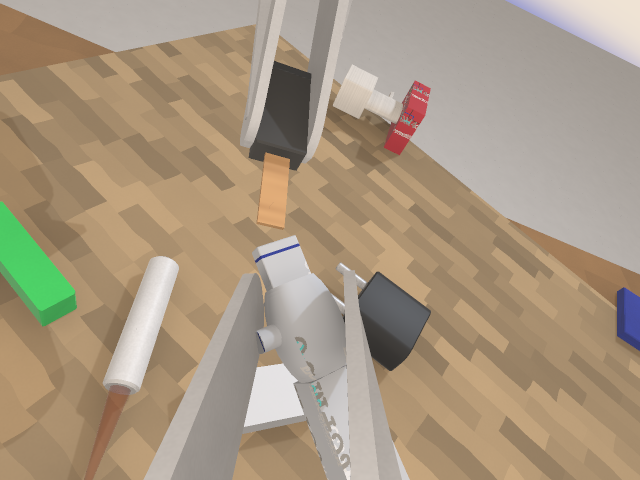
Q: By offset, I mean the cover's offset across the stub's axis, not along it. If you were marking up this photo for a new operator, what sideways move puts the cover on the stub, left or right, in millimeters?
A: Left, 1.3 mm
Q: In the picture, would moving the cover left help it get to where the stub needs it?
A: Yes
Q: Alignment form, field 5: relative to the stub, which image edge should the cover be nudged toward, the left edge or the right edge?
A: Left edge
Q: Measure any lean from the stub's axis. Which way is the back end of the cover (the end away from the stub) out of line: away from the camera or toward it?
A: Away from the camera
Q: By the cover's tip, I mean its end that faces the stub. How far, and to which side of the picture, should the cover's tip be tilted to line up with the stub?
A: 27° to the right
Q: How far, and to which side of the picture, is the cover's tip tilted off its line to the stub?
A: 27° to the left
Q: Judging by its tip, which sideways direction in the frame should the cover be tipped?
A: Right
